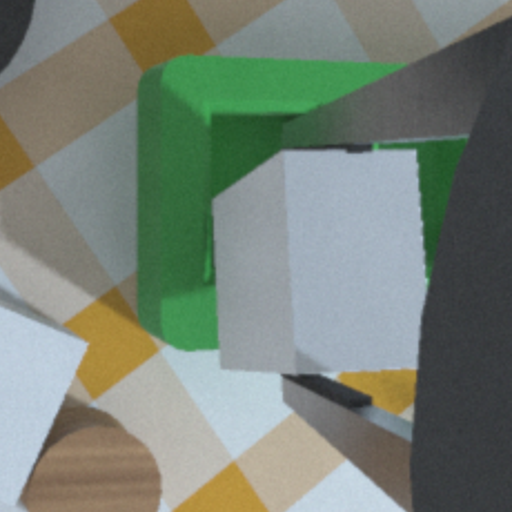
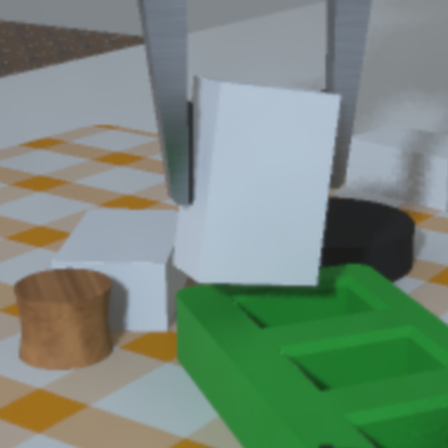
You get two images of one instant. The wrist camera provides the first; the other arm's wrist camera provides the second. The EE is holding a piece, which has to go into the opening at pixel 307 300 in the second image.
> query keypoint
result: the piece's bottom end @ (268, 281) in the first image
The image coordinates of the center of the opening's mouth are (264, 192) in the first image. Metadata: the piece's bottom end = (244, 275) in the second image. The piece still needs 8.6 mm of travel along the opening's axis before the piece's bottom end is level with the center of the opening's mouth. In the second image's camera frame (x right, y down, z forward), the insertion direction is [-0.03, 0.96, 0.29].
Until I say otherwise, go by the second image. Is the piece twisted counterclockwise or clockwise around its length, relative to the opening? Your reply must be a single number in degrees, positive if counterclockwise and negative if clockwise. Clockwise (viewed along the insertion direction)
0
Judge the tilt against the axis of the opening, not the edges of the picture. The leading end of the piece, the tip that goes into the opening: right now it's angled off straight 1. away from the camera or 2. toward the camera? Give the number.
2
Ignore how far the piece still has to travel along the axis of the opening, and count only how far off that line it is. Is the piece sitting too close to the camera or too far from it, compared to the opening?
Too close
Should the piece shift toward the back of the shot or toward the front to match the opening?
Toward the back
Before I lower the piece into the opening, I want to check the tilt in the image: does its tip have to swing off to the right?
Yes
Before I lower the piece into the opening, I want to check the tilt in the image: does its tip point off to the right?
No
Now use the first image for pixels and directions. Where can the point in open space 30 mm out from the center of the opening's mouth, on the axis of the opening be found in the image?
(329, 194)
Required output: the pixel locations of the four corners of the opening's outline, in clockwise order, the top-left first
(213, 109), (312, 111), (312, 271), (213, 275)
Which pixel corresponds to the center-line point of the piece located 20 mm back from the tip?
(299, 273)
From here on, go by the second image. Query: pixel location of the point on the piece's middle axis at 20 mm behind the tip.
(253, 197)
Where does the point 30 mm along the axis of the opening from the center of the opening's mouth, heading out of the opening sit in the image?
(309, 190)
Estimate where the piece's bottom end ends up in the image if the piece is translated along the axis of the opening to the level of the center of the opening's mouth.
(244, 306)
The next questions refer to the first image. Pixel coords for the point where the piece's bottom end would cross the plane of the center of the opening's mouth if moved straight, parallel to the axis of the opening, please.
(252, 277)
